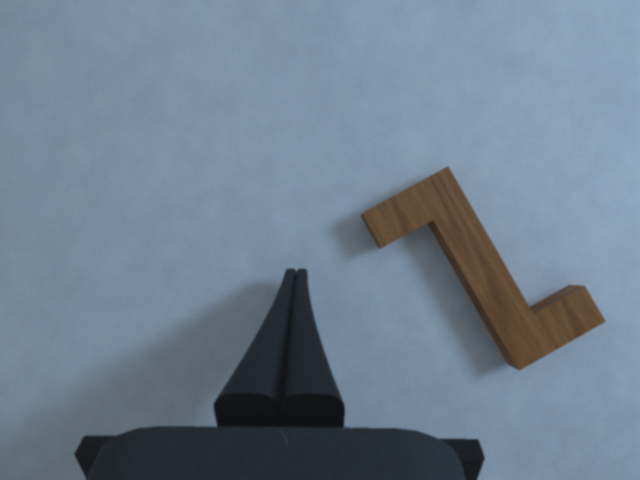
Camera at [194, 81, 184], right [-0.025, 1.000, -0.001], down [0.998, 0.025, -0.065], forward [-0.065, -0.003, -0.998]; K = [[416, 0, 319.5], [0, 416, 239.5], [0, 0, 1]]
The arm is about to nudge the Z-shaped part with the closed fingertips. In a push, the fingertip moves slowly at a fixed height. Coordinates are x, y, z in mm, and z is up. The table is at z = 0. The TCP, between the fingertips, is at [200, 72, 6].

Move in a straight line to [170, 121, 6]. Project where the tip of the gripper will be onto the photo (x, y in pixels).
[413, 214]

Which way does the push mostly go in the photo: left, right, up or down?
right

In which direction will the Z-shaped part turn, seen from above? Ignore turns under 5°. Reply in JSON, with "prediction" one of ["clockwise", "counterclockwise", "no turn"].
{"prediction": "clockwise"}
